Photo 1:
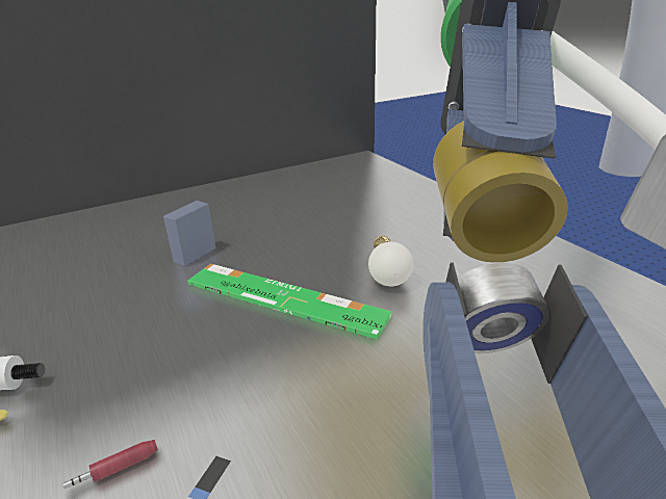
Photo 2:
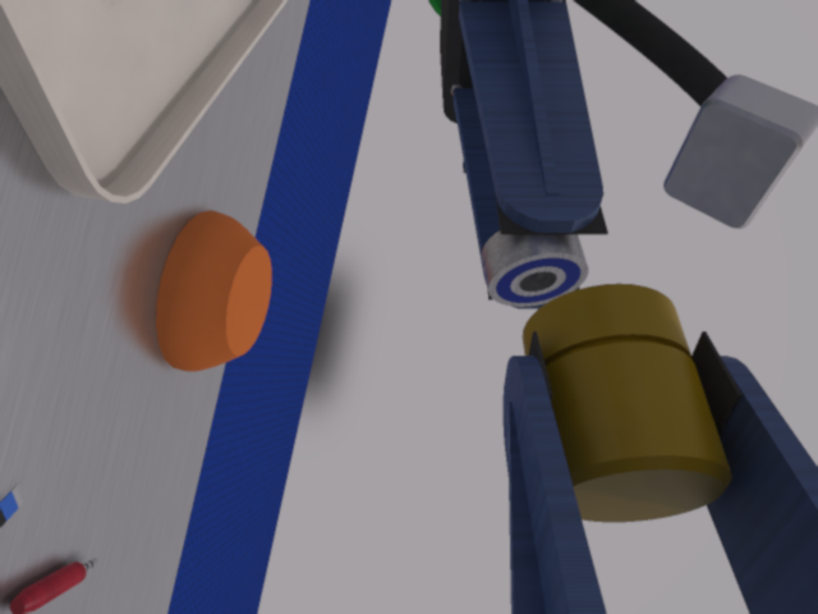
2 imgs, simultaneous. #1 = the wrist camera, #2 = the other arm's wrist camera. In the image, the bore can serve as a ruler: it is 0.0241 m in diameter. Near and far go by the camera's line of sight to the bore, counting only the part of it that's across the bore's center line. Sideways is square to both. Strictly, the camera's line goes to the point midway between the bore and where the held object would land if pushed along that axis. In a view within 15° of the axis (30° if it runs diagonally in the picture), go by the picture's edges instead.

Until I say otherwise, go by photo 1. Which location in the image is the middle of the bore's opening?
[508, 221]
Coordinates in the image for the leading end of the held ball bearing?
[485, 294]
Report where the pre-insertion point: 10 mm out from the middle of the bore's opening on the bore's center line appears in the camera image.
[518, 245]
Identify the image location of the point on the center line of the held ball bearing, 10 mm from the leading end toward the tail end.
[499, 327]
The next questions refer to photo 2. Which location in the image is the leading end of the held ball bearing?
[538, 281]
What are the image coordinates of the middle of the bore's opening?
[597, 329]
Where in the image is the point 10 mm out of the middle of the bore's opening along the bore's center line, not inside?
[588, 291]
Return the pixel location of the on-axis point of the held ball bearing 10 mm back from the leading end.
[529, 247]
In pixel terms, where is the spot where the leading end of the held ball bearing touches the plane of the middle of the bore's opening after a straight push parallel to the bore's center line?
[549, 352]
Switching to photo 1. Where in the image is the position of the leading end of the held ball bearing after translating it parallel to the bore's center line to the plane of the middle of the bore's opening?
[469, 243]
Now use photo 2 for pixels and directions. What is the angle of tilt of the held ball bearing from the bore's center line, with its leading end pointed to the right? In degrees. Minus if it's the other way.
3.8
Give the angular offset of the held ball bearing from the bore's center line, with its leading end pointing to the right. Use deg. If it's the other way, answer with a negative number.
3.8
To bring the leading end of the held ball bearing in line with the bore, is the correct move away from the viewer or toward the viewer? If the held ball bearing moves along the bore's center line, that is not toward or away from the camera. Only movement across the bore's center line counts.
toward
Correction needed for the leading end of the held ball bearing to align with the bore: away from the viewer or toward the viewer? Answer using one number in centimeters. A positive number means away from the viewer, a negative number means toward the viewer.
-0.57
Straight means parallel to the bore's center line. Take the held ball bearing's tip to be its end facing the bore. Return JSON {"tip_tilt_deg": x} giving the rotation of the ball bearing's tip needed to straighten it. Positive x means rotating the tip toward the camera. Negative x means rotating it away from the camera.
{"tip_tilt_deg": 8.6}
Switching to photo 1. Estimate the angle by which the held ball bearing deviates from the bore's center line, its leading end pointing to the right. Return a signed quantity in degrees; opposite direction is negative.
-3.2
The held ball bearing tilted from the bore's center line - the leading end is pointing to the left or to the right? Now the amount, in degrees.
left, 3.2°
